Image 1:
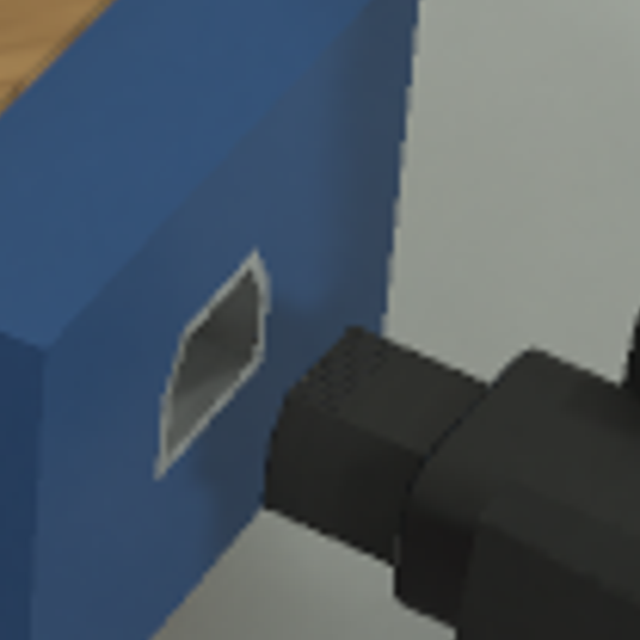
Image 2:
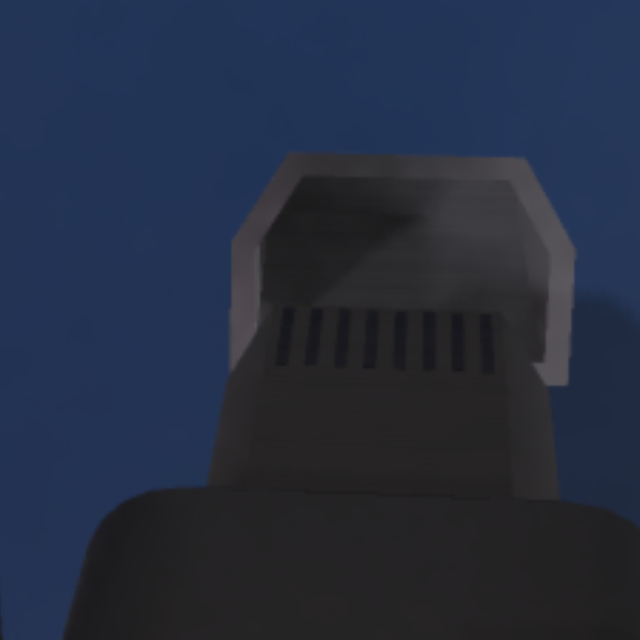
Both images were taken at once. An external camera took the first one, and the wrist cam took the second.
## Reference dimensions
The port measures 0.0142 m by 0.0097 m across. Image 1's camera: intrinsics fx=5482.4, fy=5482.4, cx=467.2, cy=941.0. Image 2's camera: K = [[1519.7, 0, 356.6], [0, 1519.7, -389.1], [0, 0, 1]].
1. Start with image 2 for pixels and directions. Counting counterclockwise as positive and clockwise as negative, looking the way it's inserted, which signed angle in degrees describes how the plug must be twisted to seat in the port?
-2°

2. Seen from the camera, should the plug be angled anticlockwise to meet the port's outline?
No

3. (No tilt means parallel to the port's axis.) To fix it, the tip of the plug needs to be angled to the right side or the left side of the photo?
It needs to be angled to the left side.

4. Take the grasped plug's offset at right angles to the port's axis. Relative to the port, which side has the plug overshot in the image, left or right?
Left

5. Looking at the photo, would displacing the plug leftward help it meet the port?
No

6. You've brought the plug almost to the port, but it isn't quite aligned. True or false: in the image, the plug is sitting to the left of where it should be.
True
